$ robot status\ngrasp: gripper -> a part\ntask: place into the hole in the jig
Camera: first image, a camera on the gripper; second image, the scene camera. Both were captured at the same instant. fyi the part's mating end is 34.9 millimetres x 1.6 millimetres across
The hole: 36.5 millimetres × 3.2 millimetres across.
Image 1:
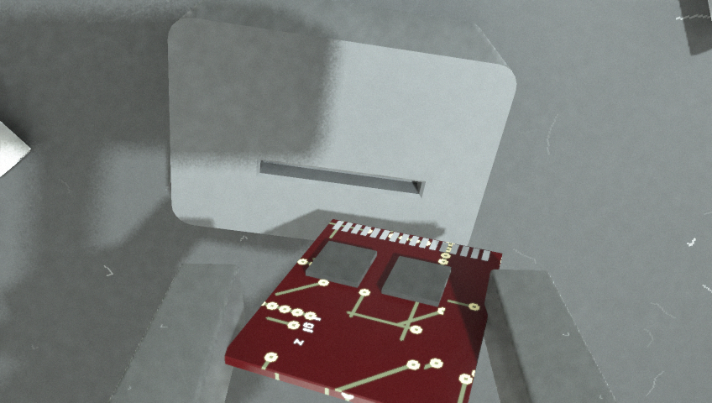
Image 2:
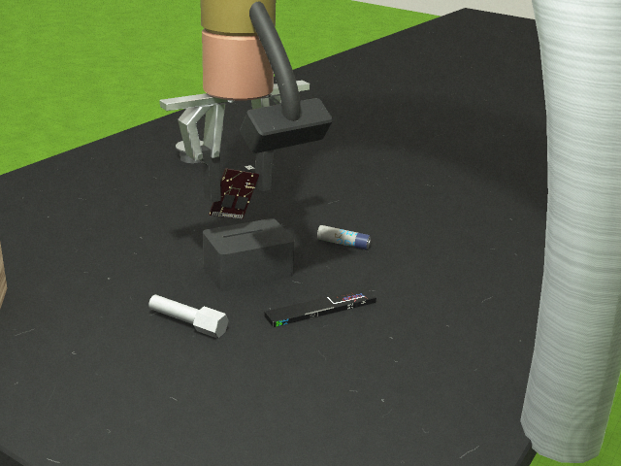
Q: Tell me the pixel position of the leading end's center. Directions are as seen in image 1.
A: (413, 238)

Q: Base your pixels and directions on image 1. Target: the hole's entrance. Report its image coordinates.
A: (341, 178)

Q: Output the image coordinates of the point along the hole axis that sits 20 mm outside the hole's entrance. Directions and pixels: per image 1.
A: (338, 228)

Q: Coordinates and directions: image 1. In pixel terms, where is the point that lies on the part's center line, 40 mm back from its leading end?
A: (342, 375)

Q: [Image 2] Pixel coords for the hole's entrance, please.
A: (243, 232)

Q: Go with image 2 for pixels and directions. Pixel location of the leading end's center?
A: (225, 217)

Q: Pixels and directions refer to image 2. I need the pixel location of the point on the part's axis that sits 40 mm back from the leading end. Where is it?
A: (241, 175)

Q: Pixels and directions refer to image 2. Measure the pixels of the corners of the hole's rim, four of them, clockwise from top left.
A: (222, 235), (261, 228), (262, 230), (224, 237)

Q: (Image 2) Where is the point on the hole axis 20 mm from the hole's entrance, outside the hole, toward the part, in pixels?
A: (243, 212)

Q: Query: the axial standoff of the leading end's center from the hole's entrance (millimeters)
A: 18 mm

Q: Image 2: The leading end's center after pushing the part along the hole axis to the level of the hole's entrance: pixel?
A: (225, 235)

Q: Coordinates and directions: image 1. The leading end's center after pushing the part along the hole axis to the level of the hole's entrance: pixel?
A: (407, 194)

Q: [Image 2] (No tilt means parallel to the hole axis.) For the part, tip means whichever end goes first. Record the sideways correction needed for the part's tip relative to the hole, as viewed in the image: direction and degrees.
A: Right, 19°

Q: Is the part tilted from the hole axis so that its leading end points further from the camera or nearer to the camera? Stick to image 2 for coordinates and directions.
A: Nearer

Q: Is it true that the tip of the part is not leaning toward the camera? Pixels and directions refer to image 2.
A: No

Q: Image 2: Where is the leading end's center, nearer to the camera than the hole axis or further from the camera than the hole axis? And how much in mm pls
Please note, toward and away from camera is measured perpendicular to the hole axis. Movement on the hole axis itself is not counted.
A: Nearer, 4 mm

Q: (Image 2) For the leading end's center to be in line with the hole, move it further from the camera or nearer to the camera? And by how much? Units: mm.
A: Further, 4 mm

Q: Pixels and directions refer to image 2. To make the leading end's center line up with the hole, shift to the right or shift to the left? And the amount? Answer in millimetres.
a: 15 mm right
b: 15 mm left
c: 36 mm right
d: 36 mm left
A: a

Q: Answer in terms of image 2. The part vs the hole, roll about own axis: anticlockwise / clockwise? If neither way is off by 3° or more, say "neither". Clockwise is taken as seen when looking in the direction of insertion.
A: Anticlockwise

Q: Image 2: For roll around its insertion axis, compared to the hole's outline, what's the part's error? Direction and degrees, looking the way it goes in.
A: Counterclockwise 8°

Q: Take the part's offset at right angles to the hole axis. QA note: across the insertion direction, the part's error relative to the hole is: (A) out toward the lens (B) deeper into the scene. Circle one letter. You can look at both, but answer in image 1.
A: B
